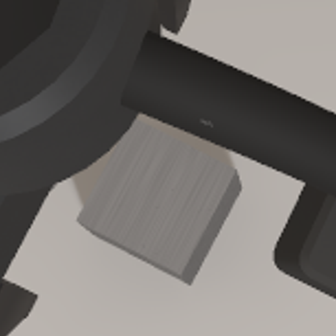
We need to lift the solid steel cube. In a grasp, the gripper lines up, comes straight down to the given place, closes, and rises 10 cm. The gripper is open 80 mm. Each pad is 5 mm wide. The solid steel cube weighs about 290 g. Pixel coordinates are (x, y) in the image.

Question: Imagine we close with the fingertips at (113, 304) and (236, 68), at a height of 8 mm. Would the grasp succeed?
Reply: Yes
